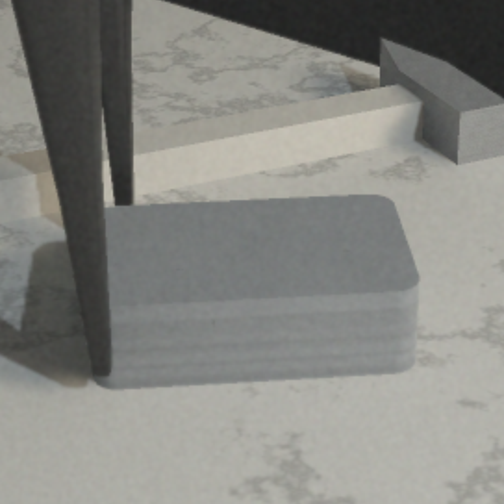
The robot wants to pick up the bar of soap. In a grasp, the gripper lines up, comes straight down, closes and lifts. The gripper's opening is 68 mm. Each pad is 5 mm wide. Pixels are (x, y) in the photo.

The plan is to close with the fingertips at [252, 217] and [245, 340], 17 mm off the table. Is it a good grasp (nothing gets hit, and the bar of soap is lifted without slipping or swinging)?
Yes.
